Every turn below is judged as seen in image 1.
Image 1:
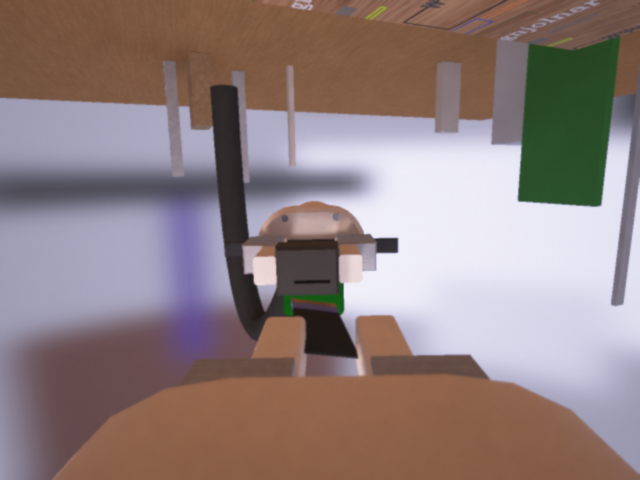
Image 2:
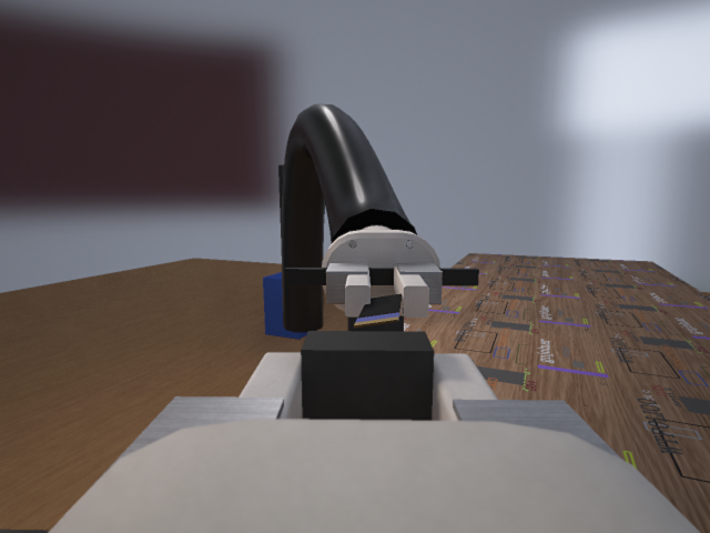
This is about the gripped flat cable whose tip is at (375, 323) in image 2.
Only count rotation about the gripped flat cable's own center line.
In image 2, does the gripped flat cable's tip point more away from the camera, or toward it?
toward
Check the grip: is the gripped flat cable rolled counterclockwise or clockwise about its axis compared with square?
clockwise
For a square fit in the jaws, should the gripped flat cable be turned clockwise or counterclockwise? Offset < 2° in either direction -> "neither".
counterclockwise
